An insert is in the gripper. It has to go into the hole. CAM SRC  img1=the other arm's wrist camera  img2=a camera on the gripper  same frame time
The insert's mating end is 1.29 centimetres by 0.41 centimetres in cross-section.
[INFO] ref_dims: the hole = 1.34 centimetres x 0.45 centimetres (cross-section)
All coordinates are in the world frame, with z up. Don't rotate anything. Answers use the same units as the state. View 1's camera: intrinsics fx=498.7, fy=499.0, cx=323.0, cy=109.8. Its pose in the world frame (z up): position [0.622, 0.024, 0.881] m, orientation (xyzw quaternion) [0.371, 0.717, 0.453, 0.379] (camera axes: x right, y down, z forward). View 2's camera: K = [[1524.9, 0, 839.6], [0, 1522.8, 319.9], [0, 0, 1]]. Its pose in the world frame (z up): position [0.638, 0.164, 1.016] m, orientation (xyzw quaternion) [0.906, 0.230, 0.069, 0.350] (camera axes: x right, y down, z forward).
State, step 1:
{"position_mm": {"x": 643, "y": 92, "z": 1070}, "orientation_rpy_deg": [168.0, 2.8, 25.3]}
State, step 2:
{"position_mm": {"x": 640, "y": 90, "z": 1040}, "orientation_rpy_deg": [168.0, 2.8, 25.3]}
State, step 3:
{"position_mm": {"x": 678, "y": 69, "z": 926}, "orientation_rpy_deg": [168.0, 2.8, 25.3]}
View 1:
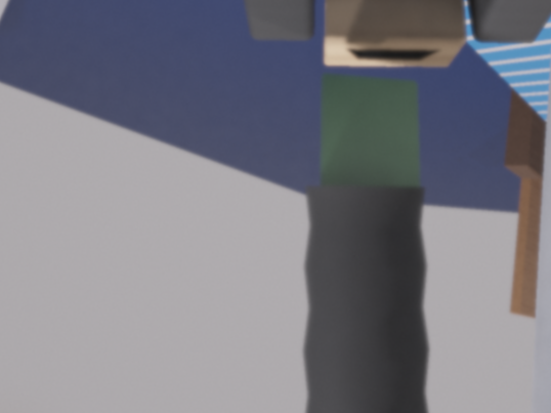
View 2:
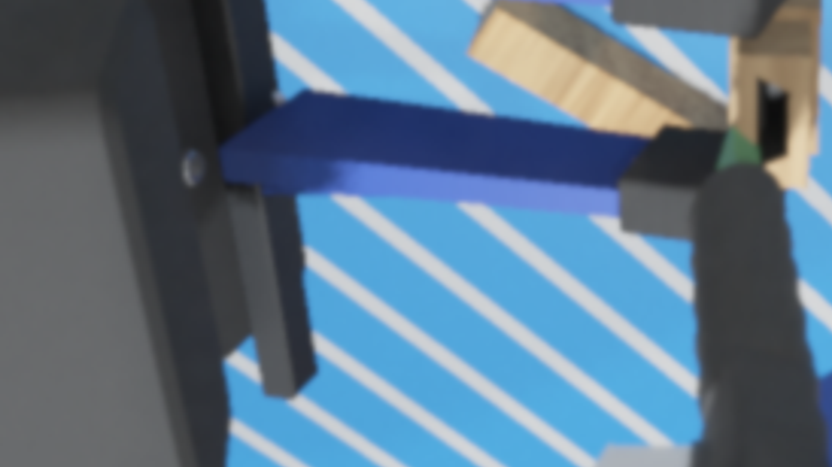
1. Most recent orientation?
[168.0, 2.8, 25.3]
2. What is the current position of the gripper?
{"x": 678, "y": 69, "z": 926}
